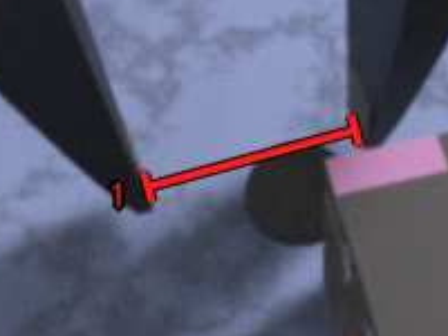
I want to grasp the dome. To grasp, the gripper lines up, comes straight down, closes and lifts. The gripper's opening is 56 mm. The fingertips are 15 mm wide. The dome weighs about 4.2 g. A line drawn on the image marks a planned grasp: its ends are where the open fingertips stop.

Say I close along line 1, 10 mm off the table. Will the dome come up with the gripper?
No
